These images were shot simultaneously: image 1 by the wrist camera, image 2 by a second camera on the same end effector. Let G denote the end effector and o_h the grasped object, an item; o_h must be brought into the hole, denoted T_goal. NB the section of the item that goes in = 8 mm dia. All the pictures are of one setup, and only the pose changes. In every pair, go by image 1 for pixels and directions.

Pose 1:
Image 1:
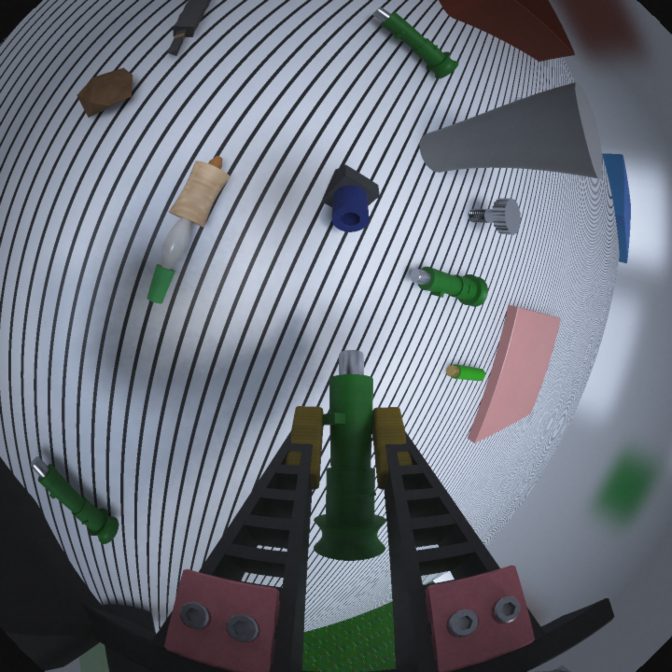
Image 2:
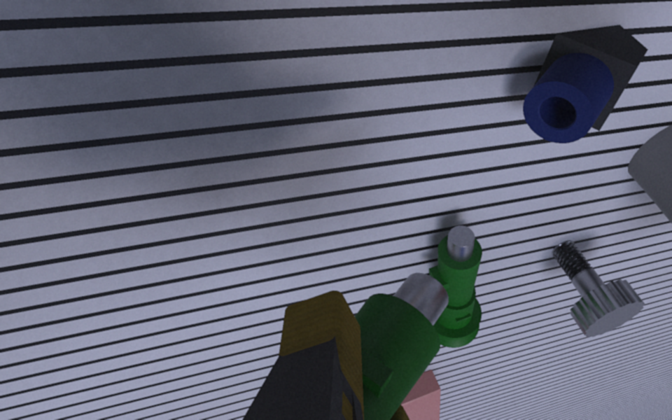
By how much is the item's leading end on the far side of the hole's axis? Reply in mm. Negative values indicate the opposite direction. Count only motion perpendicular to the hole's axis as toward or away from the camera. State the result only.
0.0
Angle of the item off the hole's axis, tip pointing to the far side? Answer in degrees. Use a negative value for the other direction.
0

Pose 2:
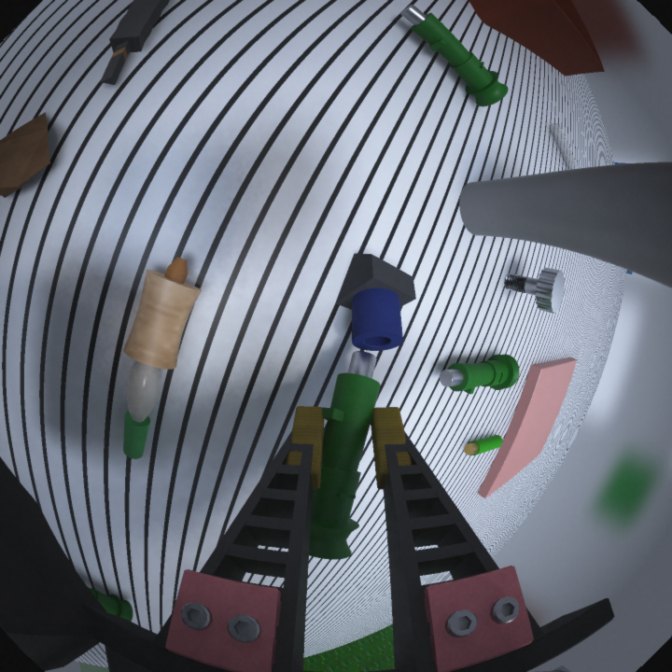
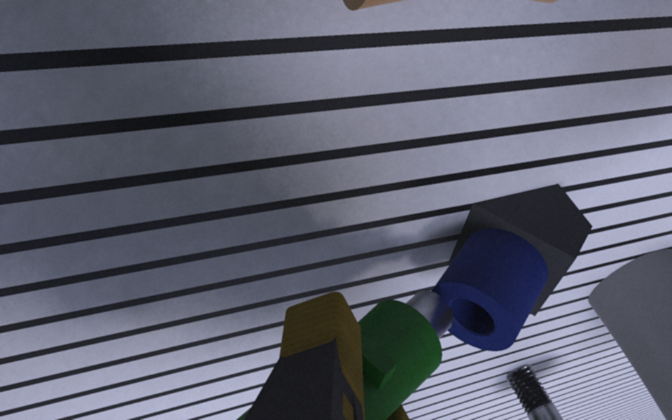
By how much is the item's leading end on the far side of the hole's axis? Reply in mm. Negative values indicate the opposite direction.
4.0
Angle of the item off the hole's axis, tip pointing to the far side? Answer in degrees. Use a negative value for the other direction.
2

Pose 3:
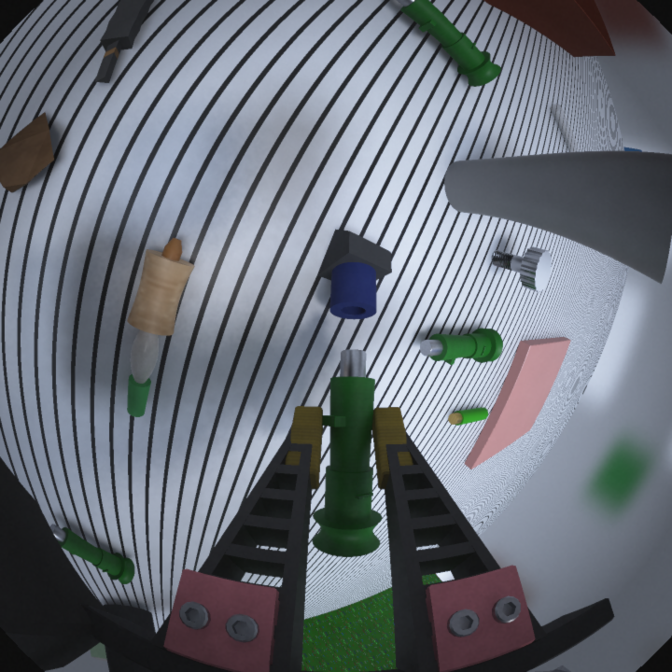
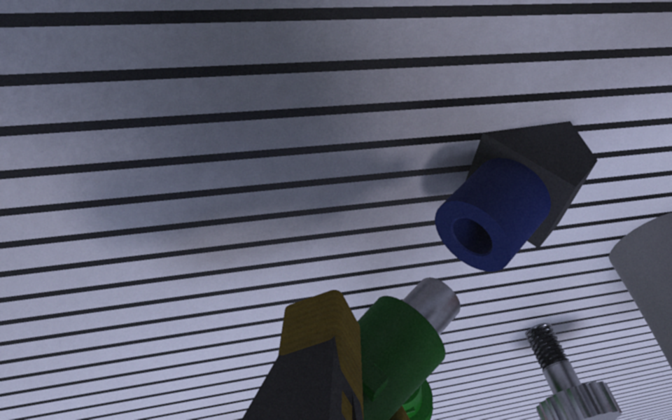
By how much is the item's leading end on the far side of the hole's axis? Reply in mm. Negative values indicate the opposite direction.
-3.8
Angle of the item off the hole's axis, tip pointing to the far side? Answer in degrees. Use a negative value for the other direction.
-1
